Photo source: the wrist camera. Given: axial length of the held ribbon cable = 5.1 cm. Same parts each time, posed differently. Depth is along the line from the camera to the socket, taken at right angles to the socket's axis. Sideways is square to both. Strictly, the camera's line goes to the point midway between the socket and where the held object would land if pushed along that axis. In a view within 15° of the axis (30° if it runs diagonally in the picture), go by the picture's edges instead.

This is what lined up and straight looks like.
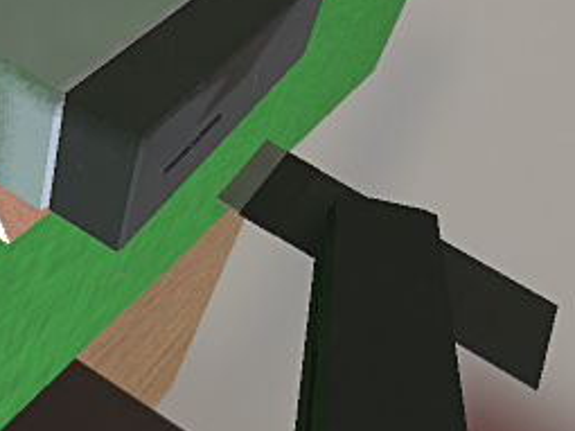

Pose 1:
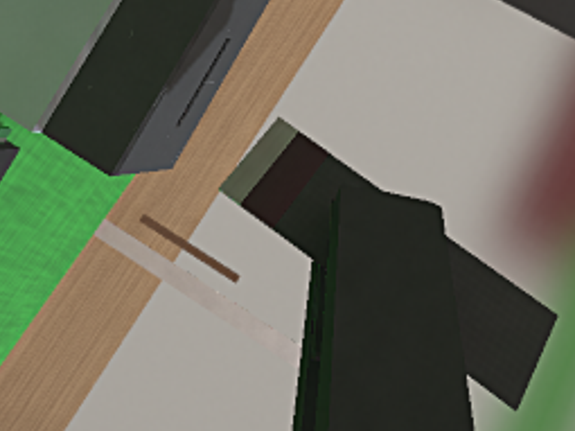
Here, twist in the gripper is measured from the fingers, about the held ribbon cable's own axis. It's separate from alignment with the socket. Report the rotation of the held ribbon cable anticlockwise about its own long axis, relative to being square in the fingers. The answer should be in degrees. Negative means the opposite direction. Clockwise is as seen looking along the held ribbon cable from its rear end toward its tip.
18

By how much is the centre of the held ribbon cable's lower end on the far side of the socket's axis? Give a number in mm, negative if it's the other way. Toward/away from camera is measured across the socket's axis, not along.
-1

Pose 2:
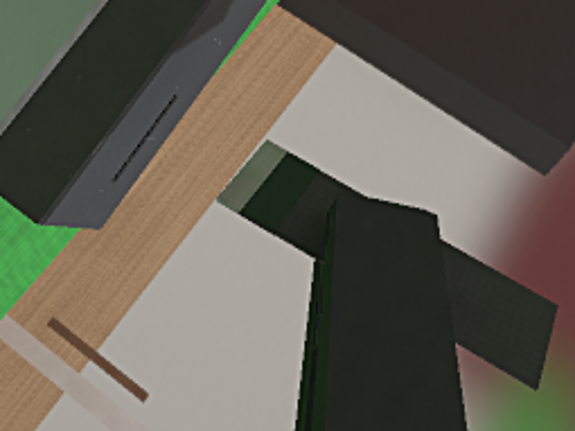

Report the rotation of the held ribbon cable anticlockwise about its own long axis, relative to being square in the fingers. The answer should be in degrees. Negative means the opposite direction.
0

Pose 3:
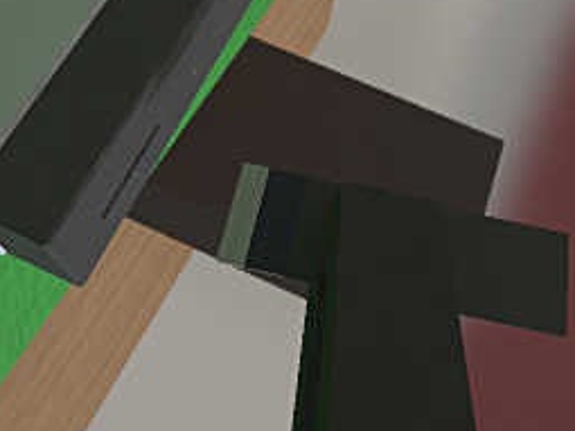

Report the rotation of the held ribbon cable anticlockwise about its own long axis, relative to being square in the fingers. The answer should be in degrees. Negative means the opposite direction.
23

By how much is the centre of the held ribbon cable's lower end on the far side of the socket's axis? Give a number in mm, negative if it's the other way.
0

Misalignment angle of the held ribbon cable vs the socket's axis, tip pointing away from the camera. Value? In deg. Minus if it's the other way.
-5

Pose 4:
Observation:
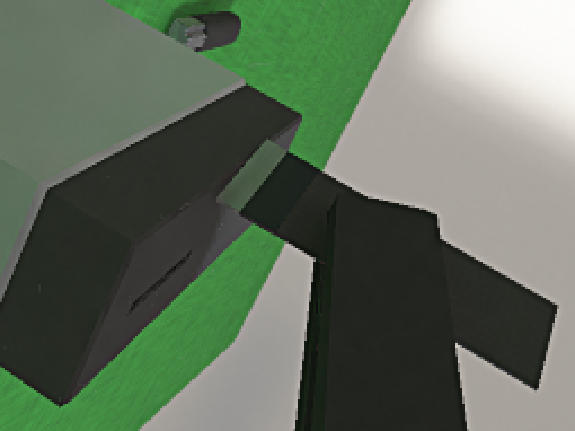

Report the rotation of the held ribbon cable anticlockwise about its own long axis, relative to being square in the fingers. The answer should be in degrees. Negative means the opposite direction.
0

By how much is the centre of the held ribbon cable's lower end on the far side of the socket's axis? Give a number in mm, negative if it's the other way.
6

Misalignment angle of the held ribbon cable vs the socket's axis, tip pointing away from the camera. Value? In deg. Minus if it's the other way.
0

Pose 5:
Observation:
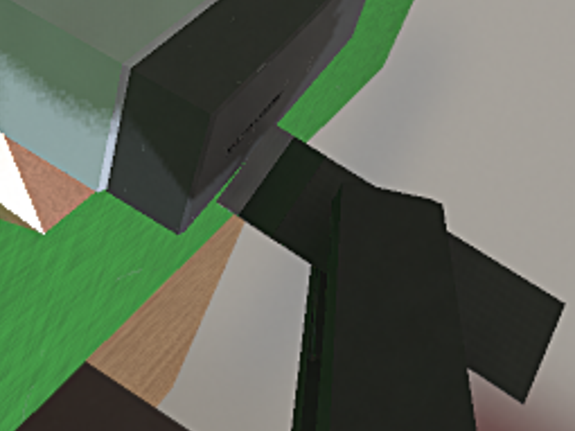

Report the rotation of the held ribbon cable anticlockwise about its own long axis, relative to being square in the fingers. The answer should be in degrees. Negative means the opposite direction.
25

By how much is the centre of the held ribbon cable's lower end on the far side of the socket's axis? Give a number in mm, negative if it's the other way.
5

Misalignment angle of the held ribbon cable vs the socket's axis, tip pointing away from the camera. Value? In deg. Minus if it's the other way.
2

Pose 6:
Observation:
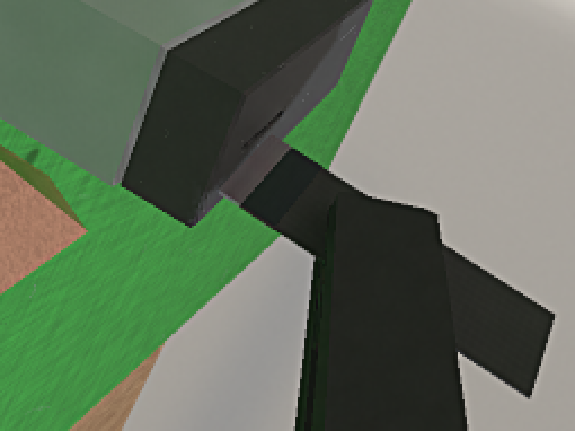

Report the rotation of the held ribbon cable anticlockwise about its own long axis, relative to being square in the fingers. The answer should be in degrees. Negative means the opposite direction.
0

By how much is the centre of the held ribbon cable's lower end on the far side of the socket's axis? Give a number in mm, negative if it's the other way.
-2

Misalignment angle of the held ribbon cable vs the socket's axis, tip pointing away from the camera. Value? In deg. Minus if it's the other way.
1

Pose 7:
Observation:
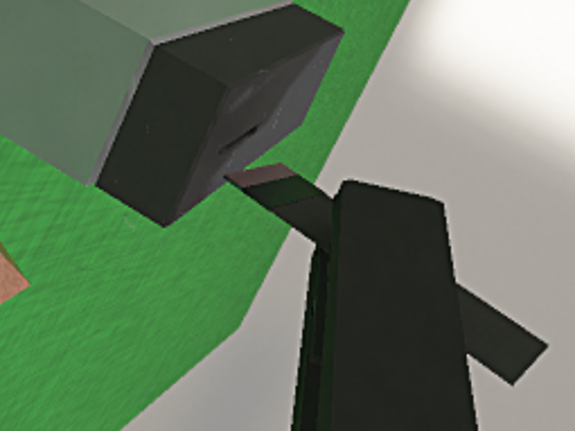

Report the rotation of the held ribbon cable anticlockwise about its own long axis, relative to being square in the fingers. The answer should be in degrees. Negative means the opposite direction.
-22

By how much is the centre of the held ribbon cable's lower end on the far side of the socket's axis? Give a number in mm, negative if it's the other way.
2

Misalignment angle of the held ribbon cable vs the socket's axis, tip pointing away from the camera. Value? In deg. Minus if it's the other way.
17
